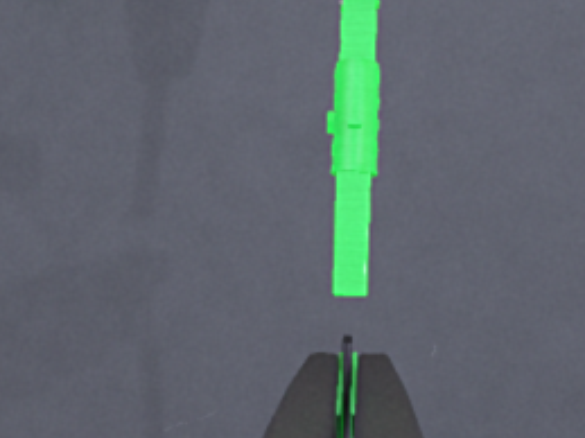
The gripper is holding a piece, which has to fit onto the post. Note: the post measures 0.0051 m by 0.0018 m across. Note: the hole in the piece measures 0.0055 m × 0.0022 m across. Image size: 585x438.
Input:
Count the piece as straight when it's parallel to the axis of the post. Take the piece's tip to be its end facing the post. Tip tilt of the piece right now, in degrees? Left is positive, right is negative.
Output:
+2.1°
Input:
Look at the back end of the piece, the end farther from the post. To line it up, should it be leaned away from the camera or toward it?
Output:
Toward it
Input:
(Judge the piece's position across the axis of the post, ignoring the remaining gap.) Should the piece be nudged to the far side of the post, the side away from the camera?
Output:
Yes
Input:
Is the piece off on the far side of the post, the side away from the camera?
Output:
No
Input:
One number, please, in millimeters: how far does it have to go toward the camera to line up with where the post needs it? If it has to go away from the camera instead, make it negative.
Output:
-4 mm
